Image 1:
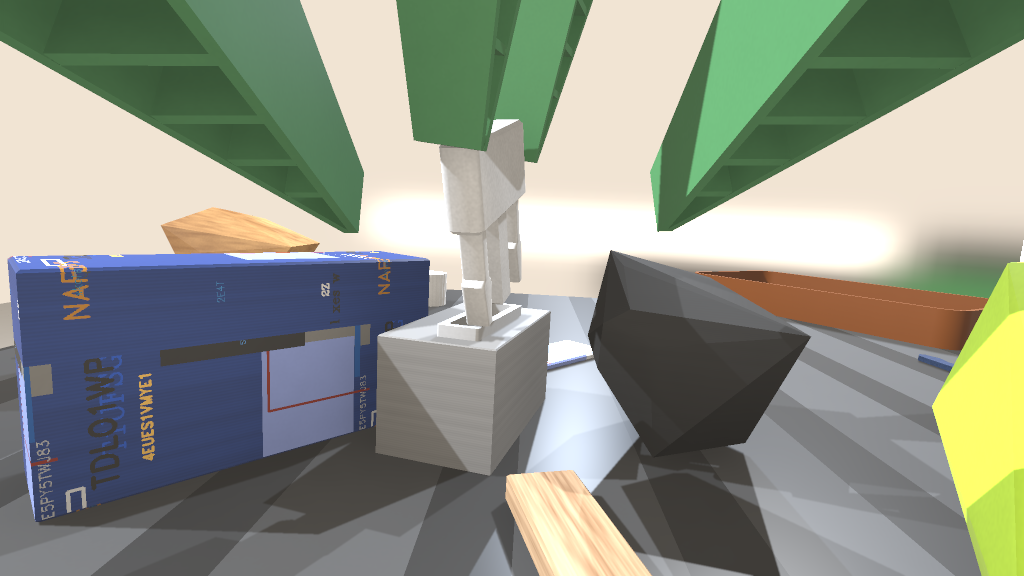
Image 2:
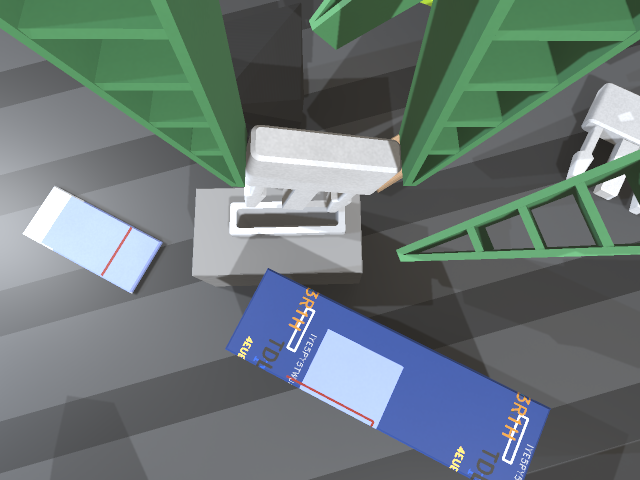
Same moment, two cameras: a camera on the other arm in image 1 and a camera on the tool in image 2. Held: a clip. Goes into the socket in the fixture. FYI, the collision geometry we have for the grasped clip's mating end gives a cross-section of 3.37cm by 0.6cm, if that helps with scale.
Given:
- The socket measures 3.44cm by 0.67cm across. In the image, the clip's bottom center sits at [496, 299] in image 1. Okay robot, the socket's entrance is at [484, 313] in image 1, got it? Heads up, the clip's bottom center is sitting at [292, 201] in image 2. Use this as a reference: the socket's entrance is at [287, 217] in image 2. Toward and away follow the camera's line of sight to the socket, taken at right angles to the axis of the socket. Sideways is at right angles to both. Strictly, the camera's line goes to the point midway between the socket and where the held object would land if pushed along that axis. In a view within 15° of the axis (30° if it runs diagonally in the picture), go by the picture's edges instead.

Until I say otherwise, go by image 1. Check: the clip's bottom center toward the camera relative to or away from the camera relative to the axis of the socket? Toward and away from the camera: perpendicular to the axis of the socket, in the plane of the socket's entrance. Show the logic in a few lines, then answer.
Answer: Image 1: bottom at [496, 299], socket at [484, 313]
Image 2: bottom at [292, 201], socket at [287, 217]
Let g be the gap along the axis, d the offset away from image 1's camera, and s the offset to the right in image 1
s ≈ 3.3 mm
In image 1 it looks 4.1 mm out along the axis: 0.98 g + 0.19 d = 4.1
In image 2 it looks 3.5 mm across the axis (right is positive): -1.0 d + 0.06 s = 3.5
Solving: g = 4.8 mm, d = -3.3 mm
So: toward

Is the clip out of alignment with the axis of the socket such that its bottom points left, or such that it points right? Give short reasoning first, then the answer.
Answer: Bottom at [496, 299]
30 mm back along its center line: [489, 191]
If it were straight, that would be at [502, 187]
The difference has a component of 12.5 px left
At about 3.89 px/mm, that's 12.5 / 3.89 = 3.2 mm
Its upper end leans asin(3.2 / 30) = 6° that way, so its bottom points right
So: right

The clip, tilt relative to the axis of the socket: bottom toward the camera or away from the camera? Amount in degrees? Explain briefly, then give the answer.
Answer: If it were straight, the clip would be seen about 81° from end-on
It's seen about 64° from end-on
Its upper end leans 81 - 64 = 17° toward the camera, so its bottom points away from the camera
So: away, 17°

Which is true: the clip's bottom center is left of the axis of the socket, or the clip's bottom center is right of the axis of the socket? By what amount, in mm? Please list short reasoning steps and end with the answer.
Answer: Bottom at [496, 299], socket at [484, 313]
Gap along the axis ≈ 4.8 mm
Pushed straight in, it lands at [495, 316]
Its miss has a component of 11.7 px right
Scale that way ≈ 3.61 px/mm
Offset = 11.7 / 3.61 = 3.2 mm
So: right, 3.2 mm

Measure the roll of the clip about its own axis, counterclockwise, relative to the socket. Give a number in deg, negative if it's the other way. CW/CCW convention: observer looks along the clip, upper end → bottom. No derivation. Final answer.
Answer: 0
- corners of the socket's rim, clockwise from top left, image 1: [448, 323], [492, 303], [513, 305], [473, 326]
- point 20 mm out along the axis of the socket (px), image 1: [487, 242]
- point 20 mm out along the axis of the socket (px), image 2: [279, 199]
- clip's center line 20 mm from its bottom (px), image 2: [306, 181]
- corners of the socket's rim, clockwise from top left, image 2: [236, 208], [338, 206], [338, 225], [236, 228]
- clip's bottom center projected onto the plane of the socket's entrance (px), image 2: [293, 205]

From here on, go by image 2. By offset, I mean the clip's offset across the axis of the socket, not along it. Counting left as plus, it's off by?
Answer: -3.4 mm

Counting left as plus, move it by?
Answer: 3.4 mm
